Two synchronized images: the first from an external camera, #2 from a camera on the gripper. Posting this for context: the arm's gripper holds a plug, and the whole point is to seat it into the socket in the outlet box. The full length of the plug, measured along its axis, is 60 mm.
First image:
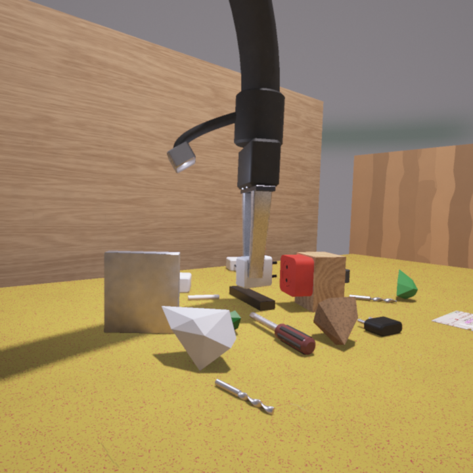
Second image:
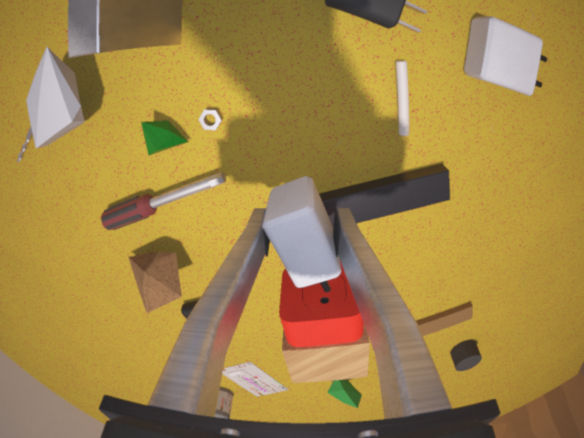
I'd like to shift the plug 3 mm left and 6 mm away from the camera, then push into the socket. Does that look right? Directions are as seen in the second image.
No. Swing the plug's back end 14° right, pivoting on its tip. Then make that move, and guide it straight in.
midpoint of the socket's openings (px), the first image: (286, 273)
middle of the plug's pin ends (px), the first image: (276, 269)
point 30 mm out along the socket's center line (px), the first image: (267, 274)
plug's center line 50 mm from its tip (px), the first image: (246, 272)
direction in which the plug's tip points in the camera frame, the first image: [0.86, -0.03, 0.51]
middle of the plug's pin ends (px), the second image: (326, 279)
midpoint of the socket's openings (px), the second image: (323, 289)
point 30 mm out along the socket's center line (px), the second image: (319, 254)
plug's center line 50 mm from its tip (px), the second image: (295, 213)
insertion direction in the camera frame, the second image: [0.17, 0.85, 0.51]
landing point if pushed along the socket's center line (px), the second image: (328, 296)
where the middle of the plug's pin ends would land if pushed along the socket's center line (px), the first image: (286, 269)
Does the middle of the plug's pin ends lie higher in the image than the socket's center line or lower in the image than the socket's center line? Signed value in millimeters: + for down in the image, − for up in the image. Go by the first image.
-6
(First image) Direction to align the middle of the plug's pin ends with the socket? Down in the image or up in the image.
down
